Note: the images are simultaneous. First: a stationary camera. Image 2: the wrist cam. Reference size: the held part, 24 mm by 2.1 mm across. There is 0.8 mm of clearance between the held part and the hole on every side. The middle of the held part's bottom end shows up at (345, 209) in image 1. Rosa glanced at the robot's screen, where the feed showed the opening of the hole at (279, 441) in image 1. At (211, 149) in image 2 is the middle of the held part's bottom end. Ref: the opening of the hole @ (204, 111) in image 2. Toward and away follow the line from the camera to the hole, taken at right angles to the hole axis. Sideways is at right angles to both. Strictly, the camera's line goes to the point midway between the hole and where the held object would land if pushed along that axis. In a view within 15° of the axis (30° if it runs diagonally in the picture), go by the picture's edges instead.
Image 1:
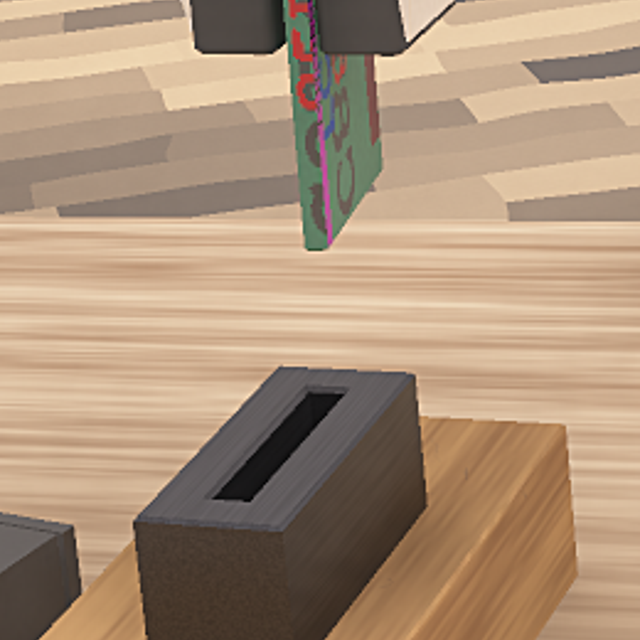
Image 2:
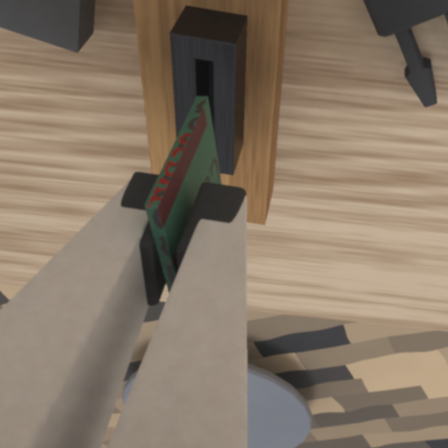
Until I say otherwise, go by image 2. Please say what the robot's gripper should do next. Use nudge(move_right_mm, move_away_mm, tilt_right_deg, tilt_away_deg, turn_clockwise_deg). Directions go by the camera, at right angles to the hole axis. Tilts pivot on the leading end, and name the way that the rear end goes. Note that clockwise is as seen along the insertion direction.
nudge(-4.3, 7.3, 1, 2, 8)
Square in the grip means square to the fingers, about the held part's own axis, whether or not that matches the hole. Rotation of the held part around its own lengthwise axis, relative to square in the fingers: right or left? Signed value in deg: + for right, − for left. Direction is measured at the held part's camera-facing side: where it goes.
-7.8
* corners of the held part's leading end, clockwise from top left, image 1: (360, 171), (383, 170), (328, 251), (304, 251)
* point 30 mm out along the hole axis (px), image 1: (245, 124)
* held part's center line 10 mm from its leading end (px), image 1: (336, 101)
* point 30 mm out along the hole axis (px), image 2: (167, 197)
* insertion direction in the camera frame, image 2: [0.07, -0.70, 0.71]
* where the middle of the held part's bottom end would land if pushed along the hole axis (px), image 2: (232, 95)
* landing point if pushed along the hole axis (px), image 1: (365, 421)
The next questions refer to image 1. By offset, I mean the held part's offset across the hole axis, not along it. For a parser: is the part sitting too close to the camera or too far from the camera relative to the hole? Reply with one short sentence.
It is too far from the camera.
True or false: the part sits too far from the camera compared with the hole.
True
